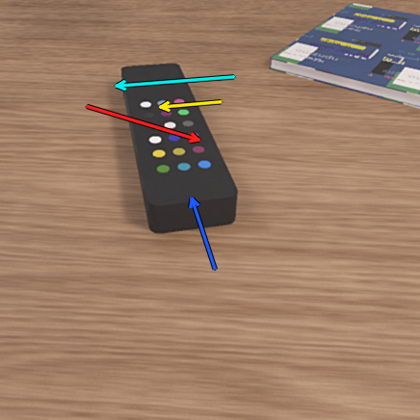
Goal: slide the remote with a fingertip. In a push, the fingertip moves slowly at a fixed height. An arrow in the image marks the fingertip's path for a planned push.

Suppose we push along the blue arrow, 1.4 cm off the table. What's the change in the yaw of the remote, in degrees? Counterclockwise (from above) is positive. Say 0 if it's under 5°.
0
